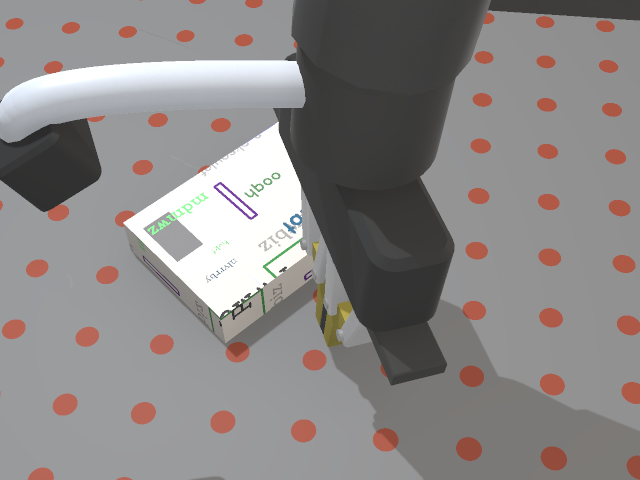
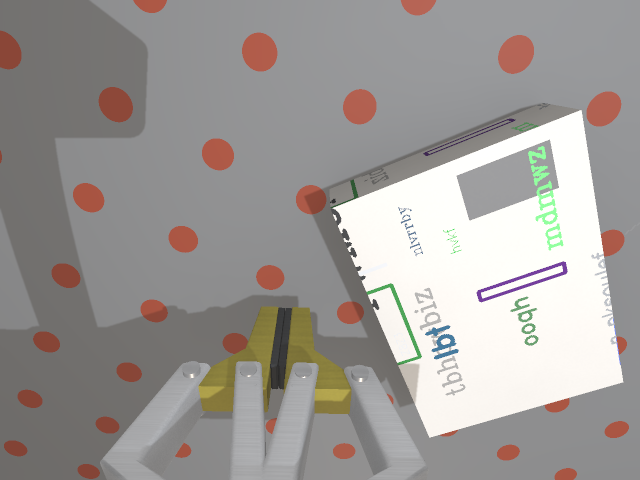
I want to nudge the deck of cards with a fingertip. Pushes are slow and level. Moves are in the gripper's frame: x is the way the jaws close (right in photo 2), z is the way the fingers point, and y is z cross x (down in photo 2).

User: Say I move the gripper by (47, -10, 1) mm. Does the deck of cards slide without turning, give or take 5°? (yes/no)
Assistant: yes

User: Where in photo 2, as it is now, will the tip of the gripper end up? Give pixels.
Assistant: (429, 296)

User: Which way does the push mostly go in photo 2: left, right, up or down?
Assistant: right

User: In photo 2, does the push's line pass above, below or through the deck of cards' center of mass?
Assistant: Through it

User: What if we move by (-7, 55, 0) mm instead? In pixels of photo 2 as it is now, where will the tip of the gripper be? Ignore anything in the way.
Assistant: (270, 421)

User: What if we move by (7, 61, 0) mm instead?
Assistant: (305, 432)
